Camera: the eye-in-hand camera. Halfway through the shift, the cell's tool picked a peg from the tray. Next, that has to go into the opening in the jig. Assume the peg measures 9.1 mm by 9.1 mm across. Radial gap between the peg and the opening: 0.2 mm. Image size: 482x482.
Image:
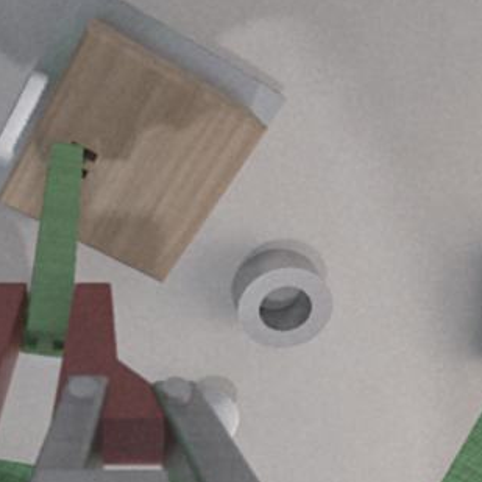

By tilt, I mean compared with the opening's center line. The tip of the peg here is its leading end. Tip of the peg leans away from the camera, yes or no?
No
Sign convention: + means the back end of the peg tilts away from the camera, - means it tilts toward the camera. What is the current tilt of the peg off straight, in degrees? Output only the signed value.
+17
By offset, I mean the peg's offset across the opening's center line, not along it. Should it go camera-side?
No.
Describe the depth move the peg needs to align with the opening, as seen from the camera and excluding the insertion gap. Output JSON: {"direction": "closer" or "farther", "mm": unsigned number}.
{"direction": "farther", "mm": 2.3}
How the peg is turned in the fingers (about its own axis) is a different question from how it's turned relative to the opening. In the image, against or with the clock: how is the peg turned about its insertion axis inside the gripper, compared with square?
with the clock
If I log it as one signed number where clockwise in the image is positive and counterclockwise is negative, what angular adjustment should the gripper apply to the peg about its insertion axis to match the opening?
14°
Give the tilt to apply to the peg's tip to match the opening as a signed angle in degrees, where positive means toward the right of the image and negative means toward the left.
+7°
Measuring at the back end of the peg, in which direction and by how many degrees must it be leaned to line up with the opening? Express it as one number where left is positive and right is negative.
+7°
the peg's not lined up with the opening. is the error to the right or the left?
to the left
